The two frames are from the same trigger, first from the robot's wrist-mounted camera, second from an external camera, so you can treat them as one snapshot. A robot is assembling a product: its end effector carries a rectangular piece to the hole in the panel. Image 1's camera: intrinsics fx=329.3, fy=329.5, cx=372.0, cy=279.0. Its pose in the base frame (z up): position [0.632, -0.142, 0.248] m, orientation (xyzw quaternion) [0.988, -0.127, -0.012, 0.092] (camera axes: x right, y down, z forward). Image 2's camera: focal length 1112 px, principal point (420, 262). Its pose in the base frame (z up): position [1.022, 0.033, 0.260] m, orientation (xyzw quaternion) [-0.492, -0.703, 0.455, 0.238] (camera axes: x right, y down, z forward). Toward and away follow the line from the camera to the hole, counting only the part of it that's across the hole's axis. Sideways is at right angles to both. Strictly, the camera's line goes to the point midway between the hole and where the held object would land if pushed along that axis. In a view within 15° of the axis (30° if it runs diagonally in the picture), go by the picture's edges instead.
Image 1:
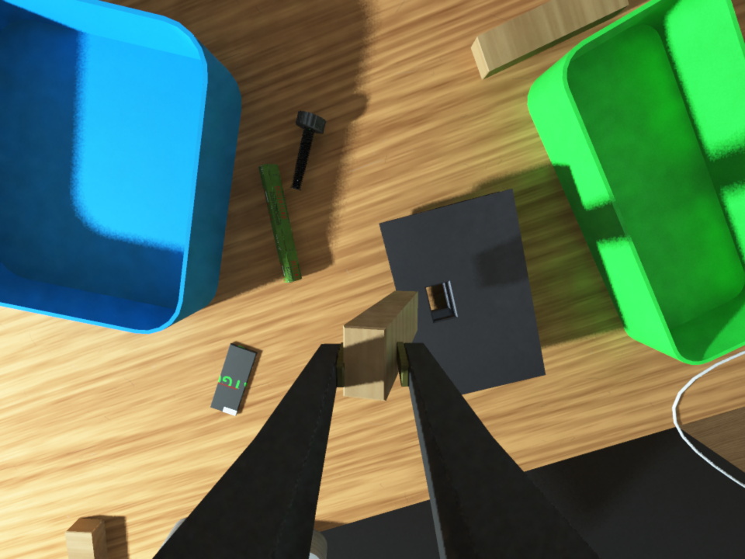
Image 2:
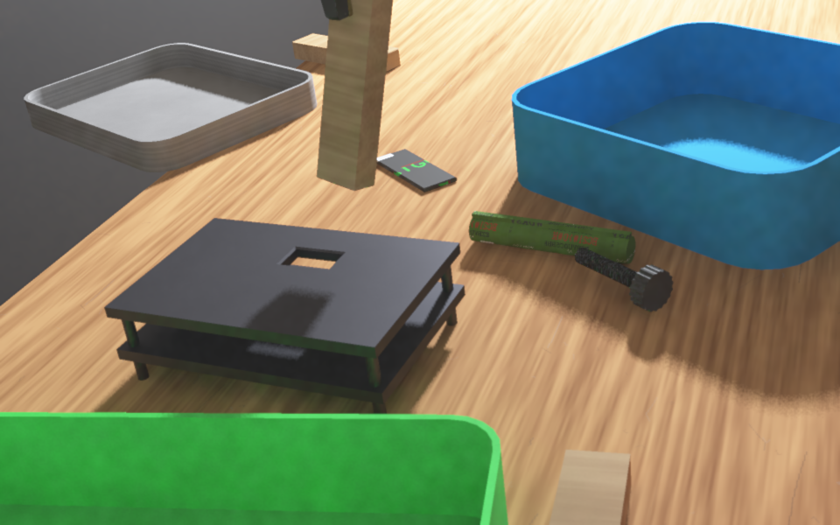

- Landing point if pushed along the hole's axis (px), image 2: (353, 234)

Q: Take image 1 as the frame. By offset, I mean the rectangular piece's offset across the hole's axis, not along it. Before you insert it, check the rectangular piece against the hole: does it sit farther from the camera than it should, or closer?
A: Closer

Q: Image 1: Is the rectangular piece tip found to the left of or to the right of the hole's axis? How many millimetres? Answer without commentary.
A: Left, 21.0 mm

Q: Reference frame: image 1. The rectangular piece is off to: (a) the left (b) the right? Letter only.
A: a
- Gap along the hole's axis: 25.8 mm

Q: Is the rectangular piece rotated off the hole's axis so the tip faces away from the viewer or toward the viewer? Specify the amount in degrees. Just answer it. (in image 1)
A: Away, 12.0 degrees

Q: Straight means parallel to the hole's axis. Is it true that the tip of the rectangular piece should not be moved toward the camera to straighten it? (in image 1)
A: No
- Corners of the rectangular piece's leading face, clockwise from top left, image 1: (395, 291), (416, 292), (416, 328), (395, 327)
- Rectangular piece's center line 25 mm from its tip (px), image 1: (399, 318)
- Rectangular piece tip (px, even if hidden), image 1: (406, 310)
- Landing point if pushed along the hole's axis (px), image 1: (402, 299)
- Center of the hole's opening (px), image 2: (311, 258)
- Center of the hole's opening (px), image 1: (441, 302)
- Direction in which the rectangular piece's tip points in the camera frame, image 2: [-0.11, 0.92, 0.36]

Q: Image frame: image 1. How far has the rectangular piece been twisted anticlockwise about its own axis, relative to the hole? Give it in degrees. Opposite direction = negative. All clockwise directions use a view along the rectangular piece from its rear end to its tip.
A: -14.2
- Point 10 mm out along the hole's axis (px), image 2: (307, 237)

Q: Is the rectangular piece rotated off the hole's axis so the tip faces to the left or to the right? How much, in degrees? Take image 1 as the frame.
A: Right, 8.5 degrees
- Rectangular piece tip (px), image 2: (345, 182)

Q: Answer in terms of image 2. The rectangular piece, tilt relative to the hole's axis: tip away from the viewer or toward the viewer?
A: Toward

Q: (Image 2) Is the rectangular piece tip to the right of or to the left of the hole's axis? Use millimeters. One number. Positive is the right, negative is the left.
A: +20.2
